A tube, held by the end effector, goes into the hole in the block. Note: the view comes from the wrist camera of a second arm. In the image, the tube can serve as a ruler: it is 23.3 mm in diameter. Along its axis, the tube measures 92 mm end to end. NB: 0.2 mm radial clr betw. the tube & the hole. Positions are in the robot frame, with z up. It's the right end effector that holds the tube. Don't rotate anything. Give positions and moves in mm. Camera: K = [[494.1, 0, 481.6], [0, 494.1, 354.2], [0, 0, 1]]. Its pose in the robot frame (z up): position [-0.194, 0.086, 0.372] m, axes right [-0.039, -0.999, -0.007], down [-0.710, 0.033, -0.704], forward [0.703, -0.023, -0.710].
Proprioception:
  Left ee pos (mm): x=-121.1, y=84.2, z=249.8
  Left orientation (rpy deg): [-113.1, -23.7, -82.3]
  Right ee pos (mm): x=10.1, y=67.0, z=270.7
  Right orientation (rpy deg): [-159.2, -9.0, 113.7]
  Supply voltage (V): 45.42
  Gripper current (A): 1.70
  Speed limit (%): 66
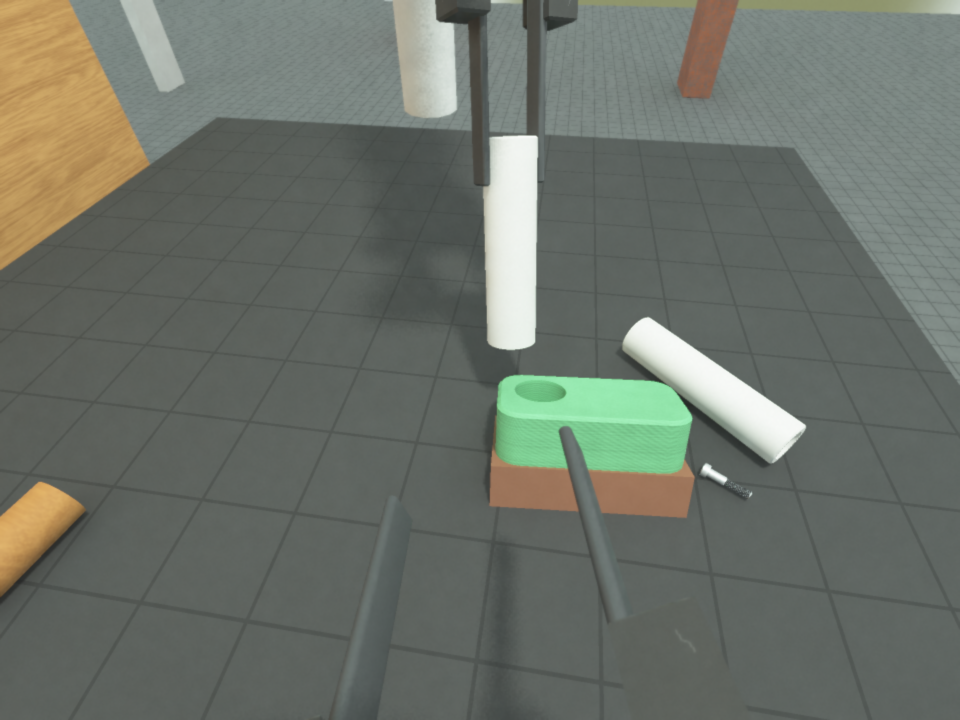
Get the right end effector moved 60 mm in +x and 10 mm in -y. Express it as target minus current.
x=60.0, y=-10.0, z=0.0
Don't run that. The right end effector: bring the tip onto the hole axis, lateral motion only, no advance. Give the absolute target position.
x=-12.2, y=55.1, z=280.0
